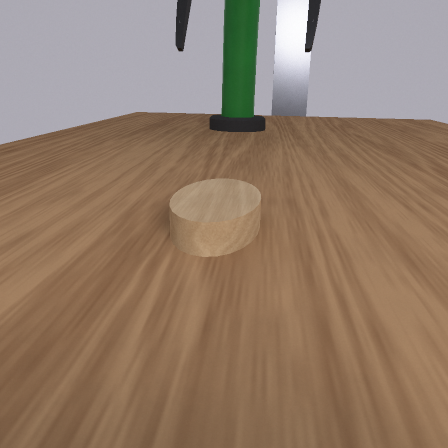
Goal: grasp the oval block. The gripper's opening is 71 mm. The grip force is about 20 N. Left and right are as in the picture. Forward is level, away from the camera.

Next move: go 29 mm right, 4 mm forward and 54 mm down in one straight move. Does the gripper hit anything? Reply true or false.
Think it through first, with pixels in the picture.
Path of the gripper's tip: [241, 50] to [285, 145]
Height above the table: 91 mm to 37 mm
Nothing is in the way.
Answer: false
